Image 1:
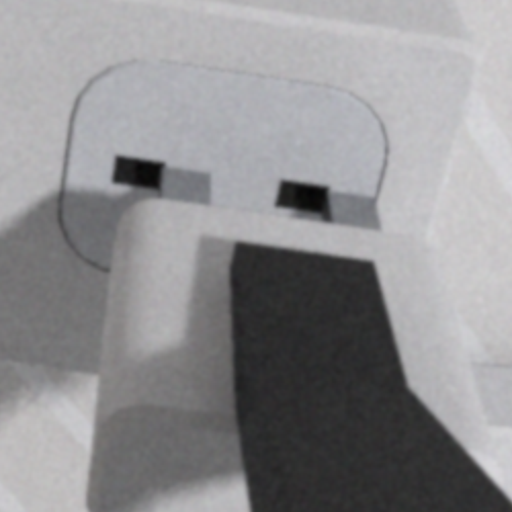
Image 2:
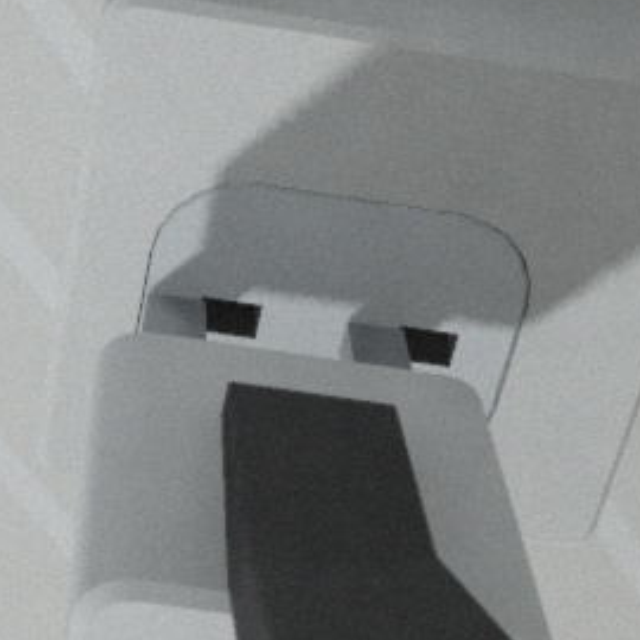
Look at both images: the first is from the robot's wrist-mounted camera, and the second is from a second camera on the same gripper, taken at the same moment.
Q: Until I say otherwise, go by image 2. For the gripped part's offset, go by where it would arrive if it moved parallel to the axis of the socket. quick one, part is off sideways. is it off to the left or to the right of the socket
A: to the left
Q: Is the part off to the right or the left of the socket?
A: It's off to the left.
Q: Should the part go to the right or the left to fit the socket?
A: It should go to the right.
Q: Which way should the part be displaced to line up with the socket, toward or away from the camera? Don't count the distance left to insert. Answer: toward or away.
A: away
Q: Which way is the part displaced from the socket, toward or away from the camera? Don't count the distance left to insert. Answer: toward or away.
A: toward
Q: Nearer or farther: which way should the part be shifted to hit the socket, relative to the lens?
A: Farther
